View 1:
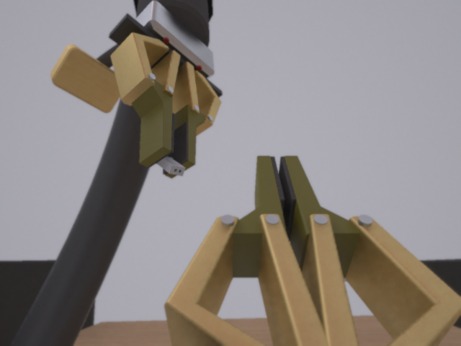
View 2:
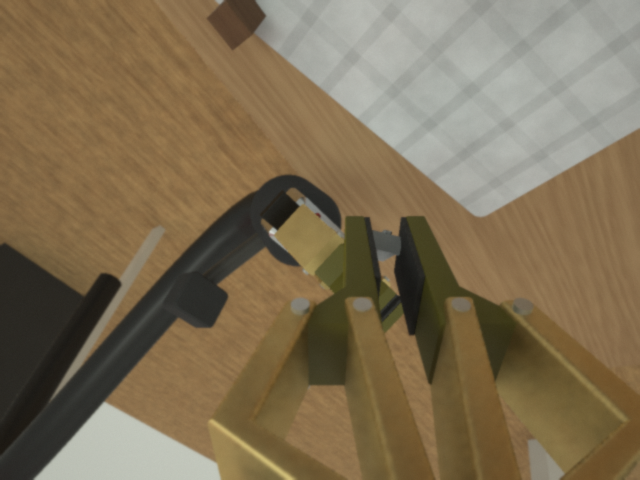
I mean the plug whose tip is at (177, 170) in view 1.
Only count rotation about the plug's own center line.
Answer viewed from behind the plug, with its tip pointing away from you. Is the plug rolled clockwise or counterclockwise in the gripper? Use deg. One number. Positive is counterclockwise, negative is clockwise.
-13
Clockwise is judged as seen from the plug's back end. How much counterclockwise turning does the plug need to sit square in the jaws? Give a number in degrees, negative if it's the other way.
+13
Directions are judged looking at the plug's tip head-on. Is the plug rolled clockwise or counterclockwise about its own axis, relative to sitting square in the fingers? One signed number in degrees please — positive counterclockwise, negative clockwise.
+13
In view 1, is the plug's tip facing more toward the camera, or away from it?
Toward
